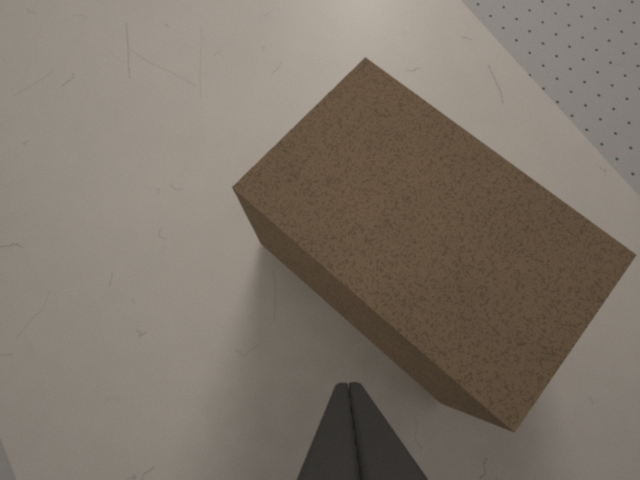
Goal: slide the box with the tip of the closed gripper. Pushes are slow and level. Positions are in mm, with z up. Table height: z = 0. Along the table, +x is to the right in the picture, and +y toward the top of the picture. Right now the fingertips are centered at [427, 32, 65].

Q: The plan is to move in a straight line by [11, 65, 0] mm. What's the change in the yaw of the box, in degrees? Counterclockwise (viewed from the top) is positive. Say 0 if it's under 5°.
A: -22
